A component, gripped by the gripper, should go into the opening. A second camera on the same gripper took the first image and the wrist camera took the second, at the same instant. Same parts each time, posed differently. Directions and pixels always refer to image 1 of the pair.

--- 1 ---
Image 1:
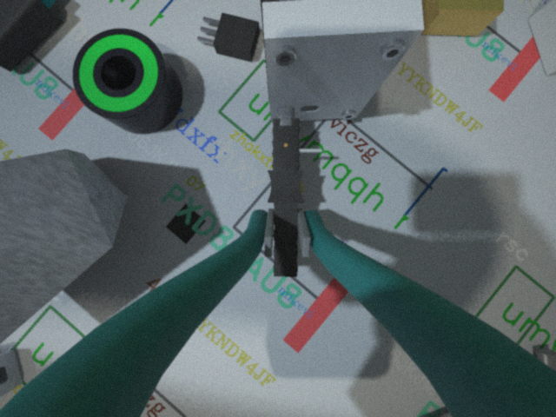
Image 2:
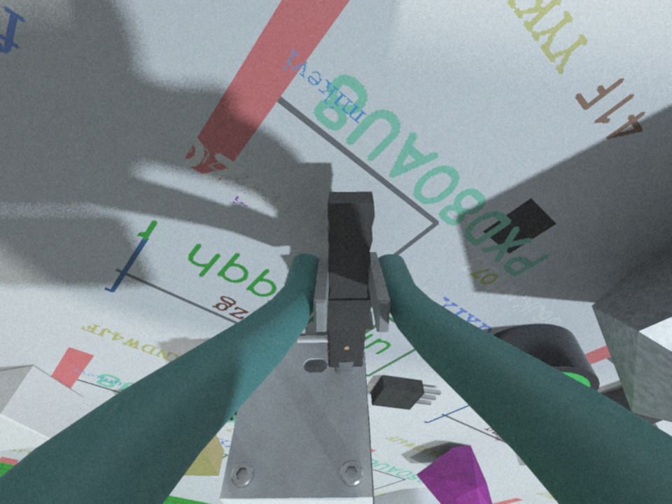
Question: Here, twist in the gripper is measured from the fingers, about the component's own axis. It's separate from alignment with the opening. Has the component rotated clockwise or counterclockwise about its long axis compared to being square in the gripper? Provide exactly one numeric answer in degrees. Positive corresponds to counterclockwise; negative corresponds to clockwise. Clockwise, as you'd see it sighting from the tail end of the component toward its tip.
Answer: +2

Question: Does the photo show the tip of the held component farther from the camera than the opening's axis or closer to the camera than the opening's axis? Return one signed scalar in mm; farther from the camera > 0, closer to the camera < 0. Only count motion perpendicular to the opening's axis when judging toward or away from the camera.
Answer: -3.0

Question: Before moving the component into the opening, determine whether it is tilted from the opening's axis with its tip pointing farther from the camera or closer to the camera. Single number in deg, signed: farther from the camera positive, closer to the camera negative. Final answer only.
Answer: +1

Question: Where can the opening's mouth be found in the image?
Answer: (309, 108)

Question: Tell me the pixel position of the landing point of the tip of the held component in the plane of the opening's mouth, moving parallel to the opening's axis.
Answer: (285, 108)

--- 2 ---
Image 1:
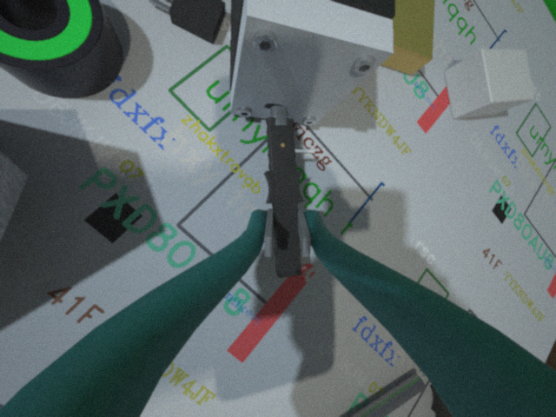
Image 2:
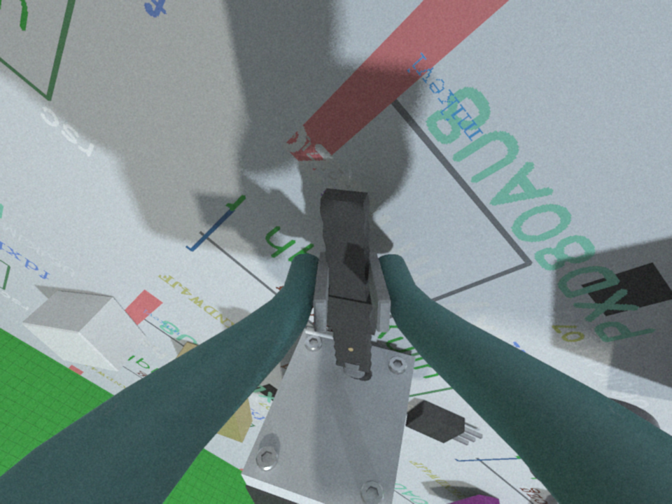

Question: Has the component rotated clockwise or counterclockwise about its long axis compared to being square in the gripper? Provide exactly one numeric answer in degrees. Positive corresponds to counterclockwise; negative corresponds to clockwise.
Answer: -17

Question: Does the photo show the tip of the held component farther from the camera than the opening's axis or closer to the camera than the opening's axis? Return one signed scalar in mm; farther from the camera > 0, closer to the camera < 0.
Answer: +0.1

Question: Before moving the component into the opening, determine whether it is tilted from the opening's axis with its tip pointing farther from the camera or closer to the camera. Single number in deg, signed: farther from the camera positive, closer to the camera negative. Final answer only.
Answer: -1

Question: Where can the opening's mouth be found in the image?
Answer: (274, 107)

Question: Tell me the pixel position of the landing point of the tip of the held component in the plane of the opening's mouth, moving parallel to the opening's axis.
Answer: (278, 107)

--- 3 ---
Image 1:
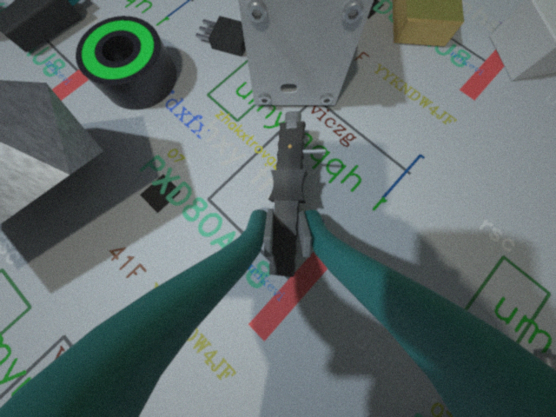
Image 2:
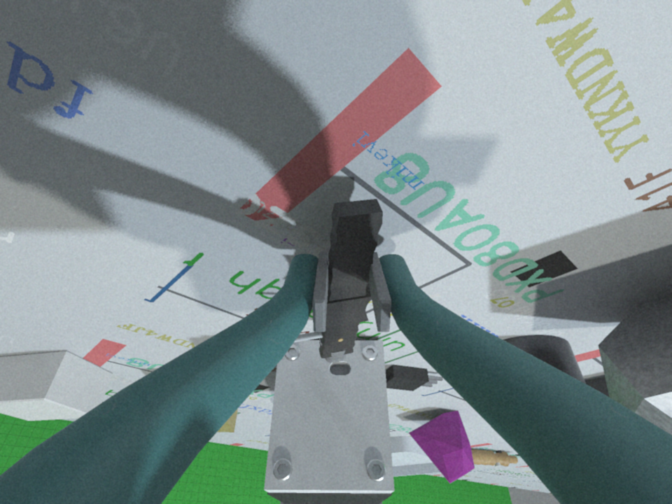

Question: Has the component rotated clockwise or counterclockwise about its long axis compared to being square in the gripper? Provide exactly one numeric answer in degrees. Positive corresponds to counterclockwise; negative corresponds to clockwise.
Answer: +14

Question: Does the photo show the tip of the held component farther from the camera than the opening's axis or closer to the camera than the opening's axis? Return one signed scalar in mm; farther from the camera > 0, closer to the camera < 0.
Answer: -0.7

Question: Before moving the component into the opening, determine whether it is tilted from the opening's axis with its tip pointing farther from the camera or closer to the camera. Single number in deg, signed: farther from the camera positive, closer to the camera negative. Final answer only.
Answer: -3

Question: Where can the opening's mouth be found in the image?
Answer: (288, 88)

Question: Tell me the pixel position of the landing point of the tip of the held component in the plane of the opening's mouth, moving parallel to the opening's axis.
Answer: (293, 87)

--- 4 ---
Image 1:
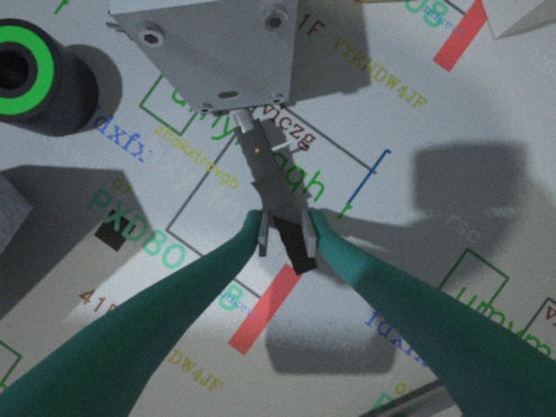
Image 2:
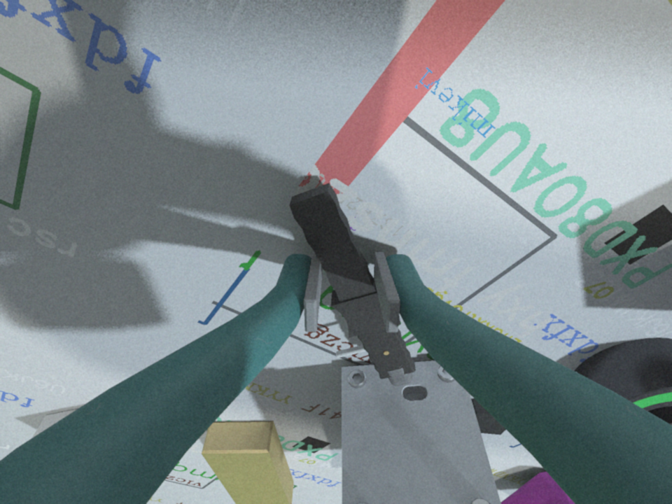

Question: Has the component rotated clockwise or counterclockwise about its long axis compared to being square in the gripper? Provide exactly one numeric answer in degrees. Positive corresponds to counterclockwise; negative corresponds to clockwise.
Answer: -2

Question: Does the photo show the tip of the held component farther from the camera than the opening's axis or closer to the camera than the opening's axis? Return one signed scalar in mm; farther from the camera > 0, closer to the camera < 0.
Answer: +0.5

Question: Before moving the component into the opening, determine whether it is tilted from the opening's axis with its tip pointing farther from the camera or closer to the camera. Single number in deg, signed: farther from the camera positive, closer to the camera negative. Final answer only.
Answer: -3

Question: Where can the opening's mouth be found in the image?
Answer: (228, 95)

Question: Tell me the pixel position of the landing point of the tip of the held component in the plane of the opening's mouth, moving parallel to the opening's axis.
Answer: (239, 95)

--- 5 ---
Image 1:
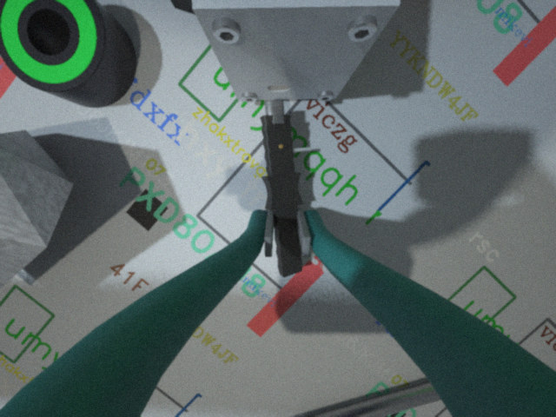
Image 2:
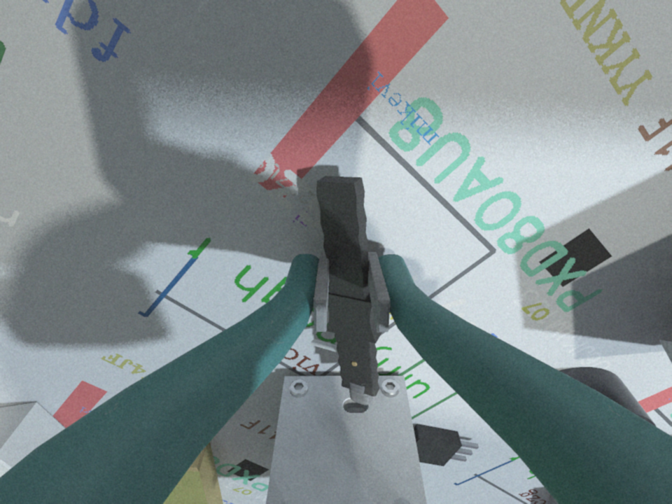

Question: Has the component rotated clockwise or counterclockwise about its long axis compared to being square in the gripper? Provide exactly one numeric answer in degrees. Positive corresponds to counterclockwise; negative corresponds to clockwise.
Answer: -26

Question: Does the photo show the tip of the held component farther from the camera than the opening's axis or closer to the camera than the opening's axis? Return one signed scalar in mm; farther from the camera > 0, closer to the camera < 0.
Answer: -0.8

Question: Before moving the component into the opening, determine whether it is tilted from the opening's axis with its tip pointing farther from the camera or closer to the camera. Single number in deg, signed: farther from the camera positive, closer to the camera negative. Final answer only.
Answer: -5

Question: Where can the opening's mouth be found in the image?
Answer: (278, 88)

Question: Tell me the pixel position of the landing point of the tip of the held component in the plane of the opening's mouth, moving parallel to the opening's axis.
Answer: (273, 87)

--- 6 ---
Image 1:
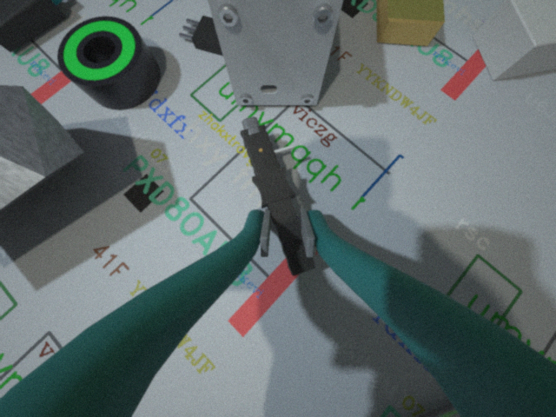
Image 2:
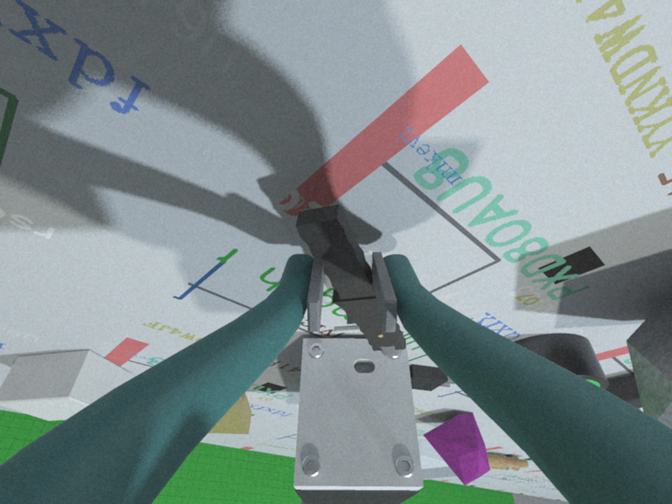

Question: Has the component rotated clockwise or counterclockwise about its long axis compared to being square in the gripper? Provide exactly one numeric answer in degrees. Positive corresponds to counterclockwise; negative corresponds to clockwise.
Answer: -6

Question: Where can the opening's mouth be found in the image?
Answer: (268, 89)

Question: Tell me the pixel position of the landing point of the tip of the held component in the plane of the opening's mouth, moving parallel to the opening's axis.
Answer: (250, 88)
